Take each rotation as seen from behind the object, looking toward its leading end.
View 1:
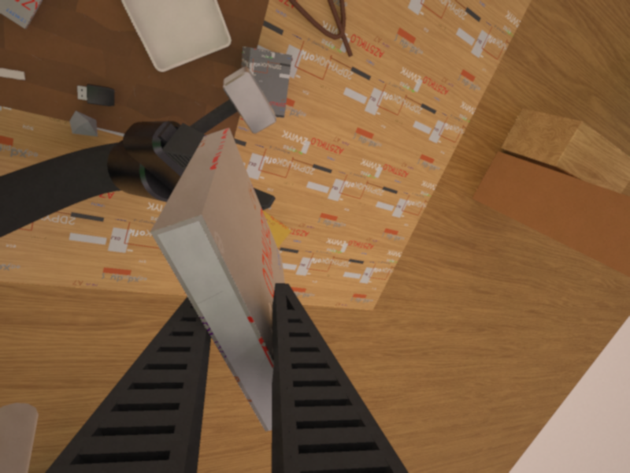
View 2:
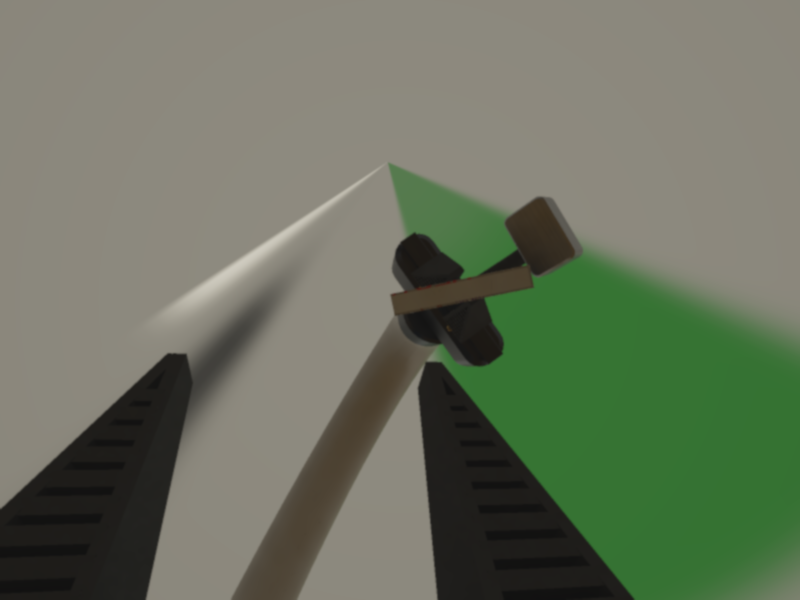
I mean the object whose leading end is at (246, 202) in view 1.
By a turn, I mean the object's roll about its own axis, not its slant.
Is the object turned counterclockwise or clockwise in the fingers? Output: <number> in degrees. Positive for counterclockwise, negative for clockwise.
24.0
